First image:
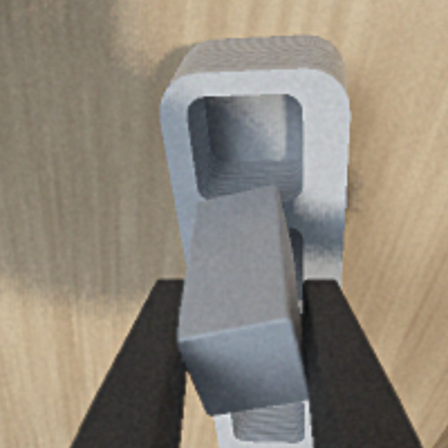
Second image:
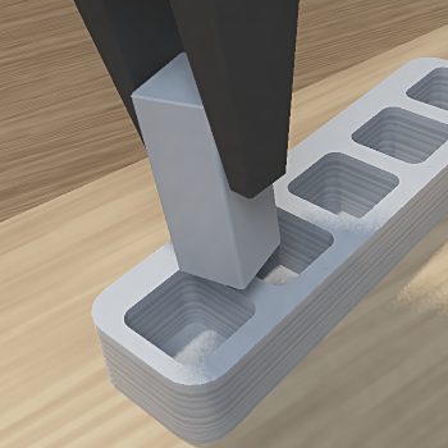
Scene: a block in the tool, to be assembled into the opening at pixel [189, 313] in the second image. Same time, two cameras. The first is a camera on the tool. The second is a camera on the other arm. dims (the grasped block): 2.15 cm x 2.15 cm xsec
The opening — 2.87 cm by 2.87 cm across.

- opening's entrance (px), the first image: [246, 152]
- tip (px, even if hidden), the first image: [246, 228]
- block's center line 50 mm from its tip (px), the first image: [245, 356]
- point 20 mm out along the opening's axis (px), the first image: [238, 190]
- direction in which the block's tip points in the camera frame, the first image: [-0.01, -0.63, 0.78]
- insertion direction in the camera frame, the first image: [0.09, -0.67, 0.74]
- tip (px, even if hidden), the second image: [230, 256]
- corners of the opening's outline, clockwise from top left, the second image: [116, 318], [188, 262], [262, 307], [191, 371]
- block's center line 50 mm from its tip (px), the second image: [197, 95]
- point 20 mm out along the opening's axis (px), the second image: [182, 260]
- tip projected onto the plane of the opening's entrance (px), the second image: [231, 279]
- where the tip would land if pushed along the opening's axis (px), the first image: [249, 210]
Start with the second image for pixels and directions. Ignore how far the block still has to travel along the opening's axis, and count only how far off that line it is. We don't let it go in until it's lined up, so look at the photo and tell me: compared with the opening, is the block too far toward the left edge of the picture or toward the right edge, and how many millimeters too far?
Toward the right edge, 12.8 mm
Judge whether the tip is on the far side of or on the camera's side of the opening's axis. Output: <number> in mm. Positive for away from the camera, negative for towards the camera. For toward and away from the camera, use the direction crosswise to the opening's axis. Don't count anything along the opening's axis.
+11.3
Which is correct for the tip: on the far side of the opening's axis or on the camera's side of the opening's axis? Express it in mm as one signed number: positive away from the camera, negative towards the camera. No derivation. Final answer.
+11.3
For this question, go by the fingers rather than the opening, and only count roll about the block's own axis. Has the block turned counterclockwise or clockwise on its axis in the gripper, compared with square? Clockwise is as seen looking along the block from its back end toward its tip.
counterclockwise
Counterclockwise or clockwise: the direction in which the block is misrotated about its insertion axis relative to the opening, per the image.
counterclockwise
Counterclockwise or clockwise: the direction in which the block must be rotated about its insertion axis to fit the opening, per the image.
clockwise
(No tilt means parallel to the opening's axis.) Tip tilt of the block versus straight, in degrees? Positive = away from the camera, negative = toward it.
-2°
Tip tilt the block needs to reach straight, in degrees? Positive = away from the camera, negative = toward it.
+2°
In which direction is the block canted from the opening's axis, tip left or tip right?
right
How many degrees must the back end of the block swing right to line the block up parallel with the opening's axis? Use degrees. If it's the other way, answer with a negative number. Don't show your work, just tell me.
+6
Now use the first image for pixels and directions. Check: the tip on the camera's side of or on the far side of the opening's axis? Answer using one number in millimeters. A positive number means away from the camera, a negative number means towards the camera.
+16.7
